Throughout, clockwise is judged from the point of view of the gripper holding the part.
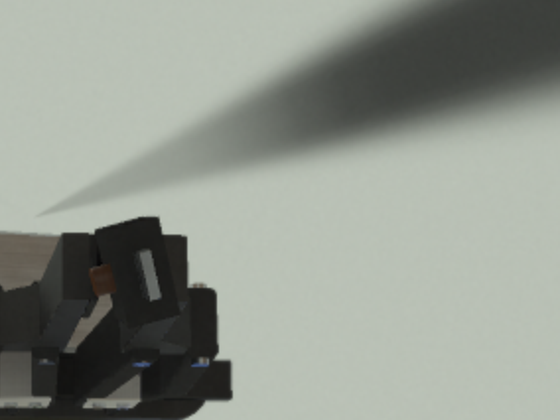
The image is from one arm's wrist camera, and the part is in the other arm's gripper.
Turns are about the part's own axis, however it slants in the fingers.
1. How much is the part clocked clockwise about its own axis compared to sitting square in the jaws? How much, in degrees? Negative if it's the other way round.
+16
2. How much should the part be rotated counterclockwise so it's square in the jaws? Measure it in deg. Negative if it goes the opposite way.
+16
